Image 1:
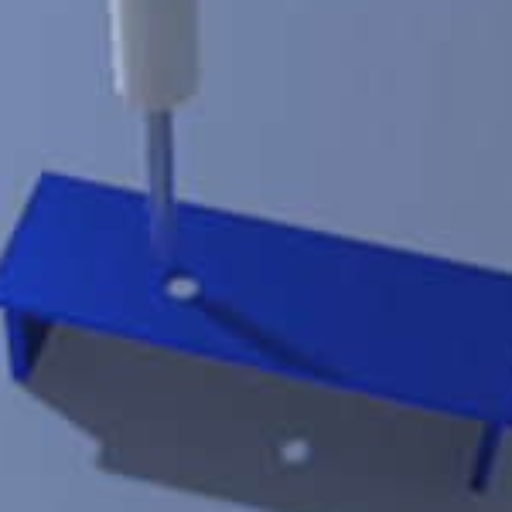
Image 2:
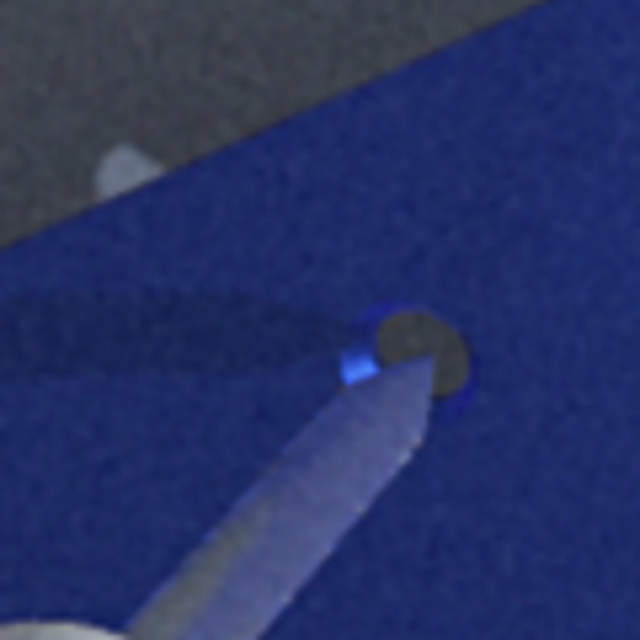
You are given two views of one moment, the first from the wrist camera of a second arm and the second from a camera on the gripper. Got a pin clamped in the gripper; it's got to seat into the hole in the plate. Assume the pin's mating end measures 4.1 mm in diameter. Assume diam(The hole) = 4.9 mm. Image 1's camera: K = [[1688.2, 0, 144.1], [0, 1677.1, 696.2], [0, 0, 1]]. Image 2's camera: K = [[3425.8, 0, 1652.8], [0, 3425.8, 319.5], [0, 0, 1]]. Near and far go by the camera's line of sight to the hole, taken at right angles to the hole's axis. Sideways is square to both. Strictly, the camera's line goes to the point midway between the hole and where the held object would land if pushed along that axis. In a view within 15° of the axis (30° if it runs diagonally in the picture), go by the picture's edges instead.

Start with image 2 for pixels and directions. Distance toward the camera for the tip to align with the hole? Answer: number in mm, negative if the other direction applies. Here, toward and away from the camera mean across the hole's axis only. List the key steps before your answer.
Image 2: tip at [428, 360], hole at [411, 365]
Image 1: tip at [164, 266], hole at [182, 281]
Let g be the gap along the axis, d the offset away from image 2's camera, and s the offset to the right in image 2
s ≈ 0.4 mm
In image 2 it looks -0.7 mm out along the axis: 0.55 g + 0.83 d = -0.7
In image 1 it looks -3.0 mm across the axis (right is positive): 1.0 d - 0.06 s = -3.0
Solving: g = 3.2 mm, d = -3.0 mm
=> -3.0

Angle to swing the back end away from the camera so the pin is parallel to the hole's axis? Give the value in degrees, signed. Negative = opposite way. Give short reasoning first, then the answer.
Tip at [428, 360]
20 mm back along its center line: [259, 555]
If it were straight, that would be at [241, 555]
The difference has a component of 11.4 px toward the camera
At about 20.07 px/mm, that's 11.4 / 20.07 = 0.6 mm
Its back end leans asin(0.6 / 20) = 2° that way, so its tip points away from the camera
=> 2
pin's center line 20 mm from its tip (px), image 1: [160, 171]
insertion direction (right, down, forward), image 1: [0.01, 0.49, 0.87]
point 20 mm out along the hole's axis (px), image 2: [226, 555]
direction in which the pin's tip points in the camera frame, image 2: [0.02, -0.40, 0.92]
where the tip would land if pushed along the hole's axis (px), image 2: [455, 332]
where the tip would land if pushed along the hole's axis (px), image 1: [164, 280]
